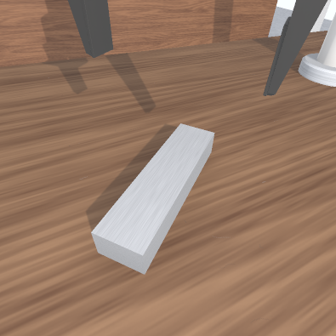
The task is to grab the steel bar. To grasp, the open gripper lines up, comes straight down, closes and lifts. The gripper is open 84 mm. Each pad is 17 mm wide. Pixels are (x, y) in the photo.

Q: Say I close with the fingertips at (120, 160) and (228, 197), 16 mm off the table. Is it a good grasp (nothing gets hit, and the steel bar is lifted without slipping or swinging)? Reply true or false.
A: true
